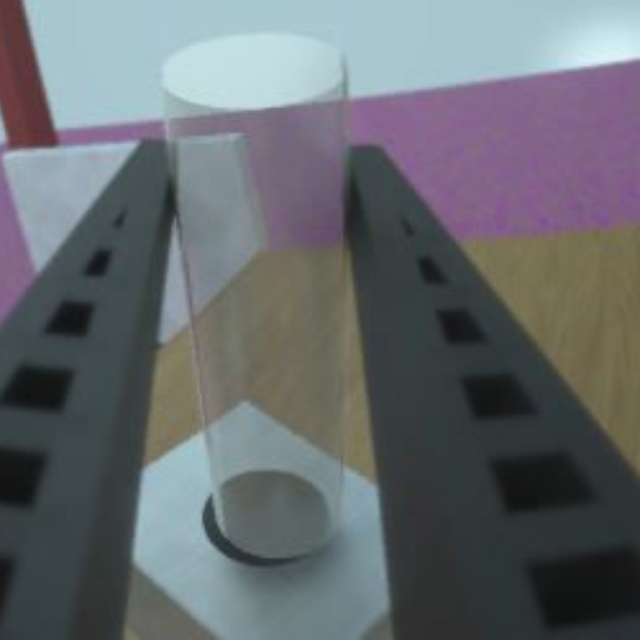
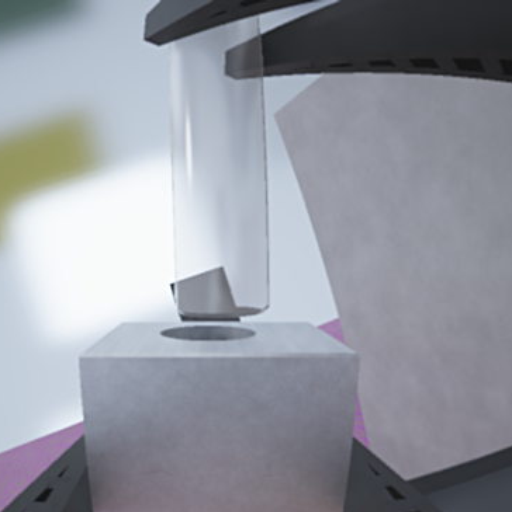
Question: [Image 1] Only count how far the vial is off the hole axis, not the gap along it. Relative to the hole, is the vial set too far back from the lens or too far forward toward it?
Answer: Too far forward toward the lens, 2 mm.

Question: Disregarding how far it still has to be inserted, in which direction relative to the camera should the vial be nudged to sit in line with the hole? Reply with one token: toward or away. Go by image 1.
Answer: away

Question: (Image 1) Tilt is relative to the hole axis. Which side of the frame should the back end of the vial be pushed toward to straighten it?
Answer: Right

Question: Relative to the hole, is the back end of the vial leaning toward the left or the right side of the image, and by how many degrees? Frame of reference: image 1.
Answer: Toward the left side, 2 degrees

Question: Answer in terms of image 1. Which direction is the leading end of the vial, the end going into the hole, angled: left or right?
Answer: right

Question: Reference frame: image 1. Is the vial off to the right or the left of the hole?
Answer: It's off to the right.

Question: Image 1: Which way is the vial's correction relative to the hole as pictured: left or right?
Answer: Left
